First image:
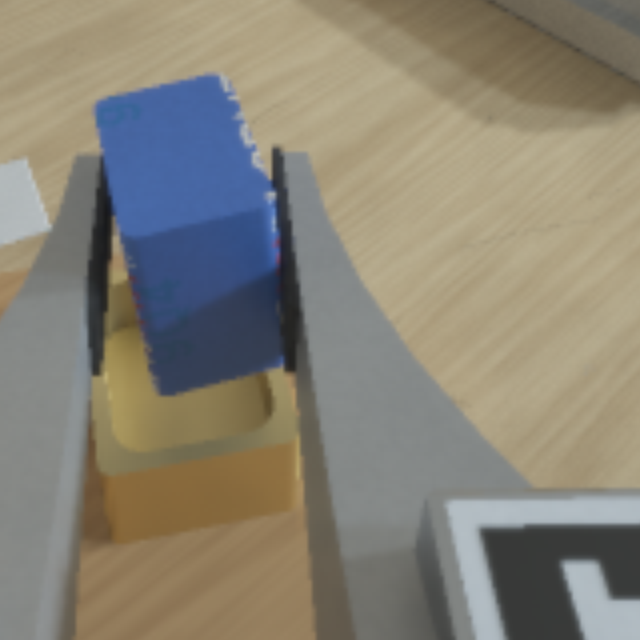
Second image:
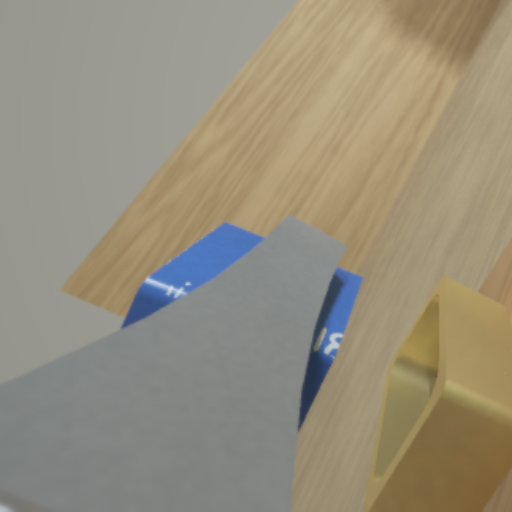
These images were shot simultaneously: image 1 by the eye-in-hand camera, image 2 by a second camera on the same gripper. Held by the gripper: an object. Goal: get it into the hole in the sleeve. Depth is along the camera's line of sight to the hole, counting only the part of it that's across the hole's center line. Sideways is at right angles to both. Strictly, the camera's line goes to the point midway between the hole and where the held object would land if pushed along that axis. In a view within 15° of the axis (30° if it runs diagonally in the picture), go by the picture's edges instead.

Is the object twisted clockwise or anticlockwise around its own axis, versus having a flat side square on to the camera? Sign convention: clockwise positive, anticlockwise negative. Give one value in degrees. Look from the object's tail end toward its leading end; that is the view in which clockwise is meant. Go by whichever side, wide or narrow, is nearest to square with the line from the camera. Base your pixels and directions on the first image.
-5

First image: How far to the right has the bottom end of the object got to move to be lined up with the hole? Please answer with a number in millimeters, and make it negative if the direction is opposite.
-2.5

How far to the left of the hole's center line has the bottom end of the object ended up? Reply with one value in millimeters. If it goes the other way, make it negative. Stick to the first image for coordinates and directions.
-2.5

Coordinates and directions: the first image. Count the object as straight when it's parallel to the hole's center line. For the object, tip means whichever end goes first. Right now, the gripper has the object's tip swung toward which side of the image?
Right

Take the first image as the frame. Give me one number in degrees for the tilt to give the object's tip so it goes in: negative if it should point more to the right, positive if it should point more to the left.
+4°

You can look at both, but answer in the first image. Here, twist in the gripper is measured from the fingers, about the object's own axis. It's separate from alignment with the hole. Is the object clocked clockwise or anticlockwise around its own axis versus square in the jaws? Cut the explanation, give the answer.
anticlockwise

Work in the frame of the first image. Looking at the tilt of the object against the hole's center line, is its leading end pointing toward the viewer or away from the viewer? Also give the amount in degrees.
1° away

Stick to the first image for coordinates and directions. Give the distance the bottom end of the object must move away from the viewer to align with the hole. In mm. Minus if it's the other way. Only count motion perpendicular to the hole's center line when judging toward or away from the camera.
4.3

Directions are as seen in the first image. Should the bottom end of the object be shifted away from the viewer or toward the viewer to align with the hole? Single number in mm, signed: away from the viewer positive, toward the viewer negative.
4.3
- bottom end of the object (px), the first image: [203, 304]
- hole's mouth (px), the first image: [182, 351]
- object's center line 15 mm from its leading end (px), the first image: [185, 197]
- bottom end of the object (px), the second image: [332, 349]
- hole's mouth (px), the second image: [410, 373]
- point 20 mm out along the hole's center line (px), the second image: [285, 316]
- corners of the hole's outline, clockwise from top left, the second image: [439, 286], [438, 387], [370, 496], [391, 364]
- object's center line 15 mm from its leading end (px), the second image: [220, 308]
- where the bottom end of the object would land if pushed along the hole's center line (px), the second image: [415, 387]
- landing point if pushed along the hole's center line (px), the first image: [207, 383]

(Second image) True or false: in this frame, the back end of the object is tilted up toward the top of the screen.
False

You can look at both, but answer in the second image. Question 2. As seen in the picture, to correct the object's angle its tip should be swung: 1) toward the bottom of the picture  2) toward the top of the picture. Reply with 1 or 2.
1
